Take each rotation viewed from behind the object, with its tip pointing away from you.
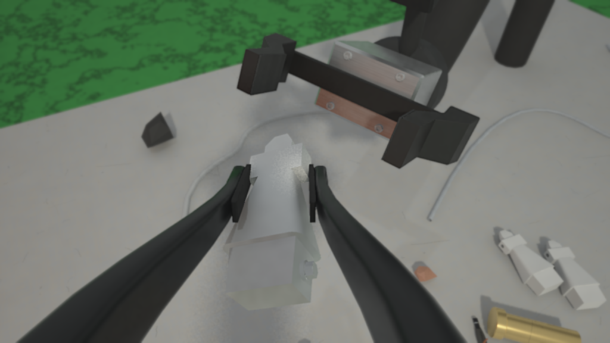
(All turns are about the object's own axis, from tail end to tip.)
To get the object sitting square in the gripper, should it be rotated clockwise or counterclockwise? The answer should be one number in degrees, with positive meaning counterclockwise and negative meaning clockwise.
-22
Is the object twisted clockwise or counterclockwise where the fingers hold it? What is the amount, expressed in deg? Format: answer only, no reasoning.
22 degrees counterclockwise
